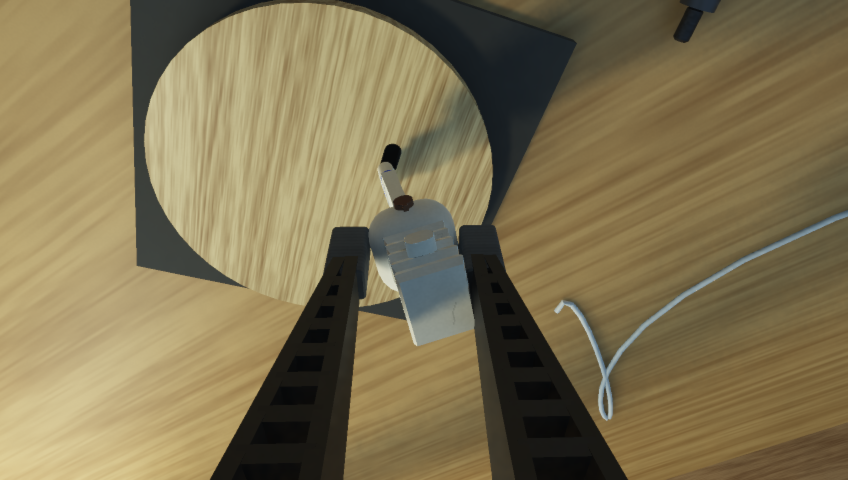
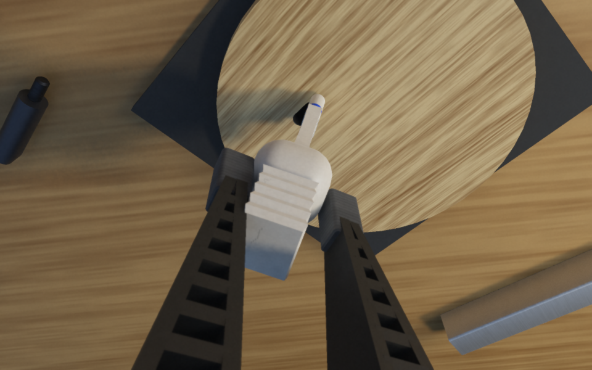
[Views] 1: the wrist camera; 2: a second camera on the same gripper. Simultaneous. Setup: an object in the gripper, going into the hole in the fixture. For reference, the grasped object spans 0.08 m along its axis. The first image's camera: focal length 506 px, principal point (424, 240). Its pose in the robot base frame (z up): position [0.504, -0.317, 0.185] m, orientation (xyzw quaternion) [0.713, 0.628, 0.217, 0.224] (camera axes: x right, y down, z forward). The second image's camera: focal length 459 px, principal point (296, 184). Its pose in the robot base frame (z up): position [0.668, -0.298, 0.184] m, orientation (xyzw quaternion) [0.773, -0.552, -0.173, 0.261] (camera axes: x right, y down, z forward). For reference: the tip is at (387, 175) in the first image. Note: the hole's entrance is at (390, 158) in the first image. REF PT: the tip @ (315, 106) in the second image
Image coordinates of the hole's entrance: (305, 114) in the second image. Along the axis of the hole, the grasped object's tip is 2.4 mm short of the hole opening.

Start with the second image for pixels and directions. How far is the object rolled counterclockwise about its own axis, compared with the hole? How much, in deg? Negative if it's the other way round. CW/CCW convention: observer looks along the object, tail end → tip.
+28
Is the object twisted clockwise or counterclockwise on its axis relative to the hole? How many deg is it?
Counterclockwise, 28°
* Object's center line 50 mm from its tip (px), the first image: (414, 243)
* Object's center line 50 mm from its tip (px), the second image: (289, 180)
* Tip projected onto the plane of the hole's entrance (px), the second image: (315, 103)
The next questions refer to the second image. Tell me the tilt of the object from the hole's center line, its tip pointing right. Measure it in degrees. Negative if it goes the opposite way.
+12
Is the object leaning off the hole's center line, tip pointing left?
No
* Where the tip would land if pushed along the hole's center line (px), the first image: (387, 172)
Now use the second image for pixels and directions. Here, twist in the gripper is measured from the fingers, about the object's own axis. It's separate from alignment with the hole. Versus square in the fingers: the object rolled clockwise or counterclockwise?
Counterclockwise
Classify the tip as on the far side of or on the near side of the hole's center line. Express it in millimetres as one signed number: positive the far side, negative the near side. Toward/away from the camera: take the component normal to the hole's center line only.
-4.1
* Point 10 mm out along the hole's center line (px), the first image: (389, 172)
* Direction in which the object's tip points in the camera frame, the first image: [-0.22, -0.49, 0.84]
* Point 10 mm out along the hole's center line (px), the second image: (306, 126)
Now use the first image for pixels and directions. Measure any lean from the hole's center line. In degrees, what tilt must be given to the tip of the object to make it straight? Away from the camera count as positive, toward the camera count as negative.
-7°
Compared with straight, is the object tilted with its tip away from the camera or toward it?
It's tilted with its tip away from the camera.
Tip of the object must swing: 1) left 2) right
2
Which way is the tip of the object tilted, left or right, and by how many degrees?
Left, 10 degrees
